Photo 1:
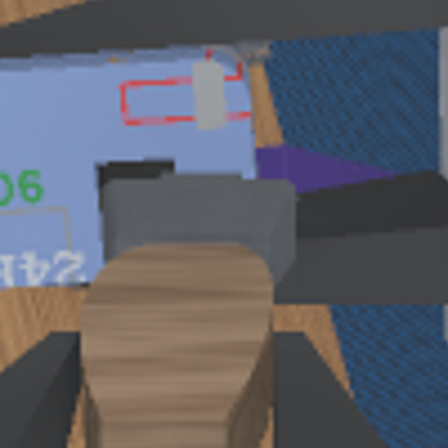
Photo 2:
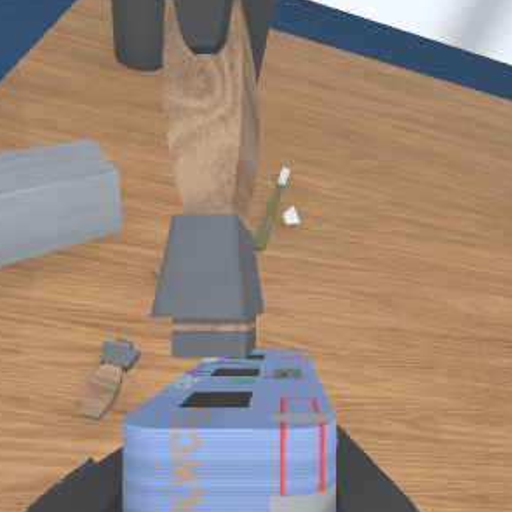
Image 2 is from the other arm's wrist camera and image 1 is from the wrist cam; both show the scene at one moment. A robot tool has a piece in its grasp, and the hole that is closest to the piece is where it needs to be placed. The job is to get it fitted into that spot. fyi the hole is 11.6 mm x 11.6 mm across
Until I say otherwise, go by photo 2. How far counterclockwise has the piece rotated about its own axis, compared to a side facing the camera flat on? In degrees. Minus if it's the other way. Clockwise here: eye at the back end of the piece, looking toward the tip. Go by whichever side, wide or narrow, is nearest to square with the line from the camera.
-13
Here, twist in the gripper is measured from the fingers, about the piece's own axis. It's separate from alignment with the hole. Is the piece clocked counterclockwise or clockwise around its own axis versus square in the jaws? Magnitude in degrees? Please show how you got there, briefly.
Across its tip, its midline runs from (184, 353) to (249, 353)
Square in the fingers, that would run from (184, 353) to (249, 353)
So it's rolled about 0°
Answer: 0°
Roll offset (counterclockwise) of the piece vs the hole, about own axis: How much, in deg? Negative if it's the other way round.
-4
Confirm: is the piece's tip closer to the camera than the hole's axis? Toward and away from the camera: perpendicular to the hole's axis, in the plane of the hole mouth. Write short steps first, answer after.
Photo 2: tip at (217, 353), hole at (218, 399)
Photo 1: tip at (201, 208), hole at (138, 198)
Let g be the gap along the axis, d the offset away from photo 2's camera, and s the offset to the right in photo 2
s ≈ -0.3 mm
In photo 2 it looks 7.2 mm out along the axis: 0.97 g + 0.23 d = 7.2
In photo 1 it looks 9.0 mm across the axis (right is positive): -0.85 d - 0.53 s = 9.0
Solving: g = 9.9 mm, d = -10.4 mm
Answer: Yes
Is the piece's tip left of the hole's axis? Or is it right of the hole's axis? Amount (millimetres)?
Left, 0.3 mm
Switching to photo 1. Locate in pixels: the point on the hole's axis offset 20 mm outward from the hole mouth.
(120, 250)
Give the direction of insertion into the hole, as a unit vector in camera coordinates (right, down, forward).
[-0.02, -0.22, 0.98]
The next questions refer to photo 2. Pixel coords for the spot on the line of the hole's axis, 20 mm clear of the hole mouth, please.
(219, 292)
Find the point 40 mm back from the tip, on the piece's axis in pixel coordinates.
(217, 105)
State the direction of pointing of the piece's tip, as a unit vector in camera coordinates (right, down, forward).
[-0.01, 1.00, 0.01]
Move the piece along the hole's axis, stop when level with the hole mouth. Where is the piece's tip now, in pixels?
(216, 414)
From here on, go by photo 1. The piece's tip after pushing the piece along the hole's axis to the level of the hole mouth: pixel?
(205, 185)
